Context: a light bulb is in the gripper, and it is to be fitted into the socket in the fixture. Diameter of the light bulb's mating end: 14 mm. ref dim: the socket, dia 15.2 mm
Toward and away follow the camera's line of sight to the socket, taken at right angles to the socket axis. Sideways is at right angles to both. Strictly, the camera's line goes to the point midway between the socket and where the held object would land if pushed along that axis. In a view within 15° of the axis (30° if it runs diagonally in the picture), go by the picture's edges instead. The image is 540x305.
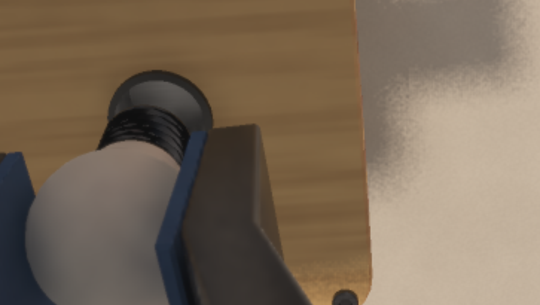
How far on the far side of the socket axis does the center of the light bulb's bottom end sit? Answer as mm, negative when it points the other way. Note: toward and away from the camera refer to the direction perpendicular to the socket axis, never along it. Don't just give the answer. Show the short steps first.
Leading end at (148, 145), socket at (159, 122)
Gap along the axis ≈ 19.2 mm
Pushed straight in, it lands at (166, 98)
Its miss has a component of 25.6 px towards the camera
Scale that way ≈ 5.4 px/mm
Offset = 25.6 / 5.4 = 4.7 mm
Answer: -4.7
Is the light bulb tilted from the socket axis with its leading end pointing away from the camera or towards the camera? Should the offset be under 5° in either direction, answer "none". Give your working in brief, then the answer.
Leading end at (148, 145)
30 mm back along its center line: (117, 242)
If it were straight, that would be at (110, 243)
The difference has a component of 3.0 px towards the camera
At about 6.72 px/mm, that's 3.0 / 6.72 = 0.4 mm
Its tail end leans asin(0.4 / 30) = 1° that way, so its leading end points away from the camera
Answer: none
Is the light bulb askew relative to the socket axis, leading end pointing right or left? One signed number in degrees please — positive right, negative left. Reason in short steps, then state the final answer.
Leading end at (148, 145)
30 mm back along its center line: (117, 242)
If it were straight, that would be at (110, 243)
The difference has a component of 5.9 px right
At about 8.09 px/mm, that's 5.9 / 8.09 = 0.7 mm
Its tail end leans asin(0.7 / 30) = 1° that way, so its leading end points left
Answer: -1
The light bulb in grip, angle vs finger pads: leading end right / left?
Left
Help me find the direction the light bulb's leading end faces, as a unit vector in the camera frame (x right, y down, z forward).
[-0.05, -0.49, 0.87]
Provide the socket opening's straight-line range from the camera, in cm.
18.1 cm
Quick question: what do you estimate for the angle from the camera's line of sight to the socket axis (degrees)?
25°
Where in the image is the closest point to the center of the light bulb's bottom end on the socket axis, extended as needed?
(141, 172)
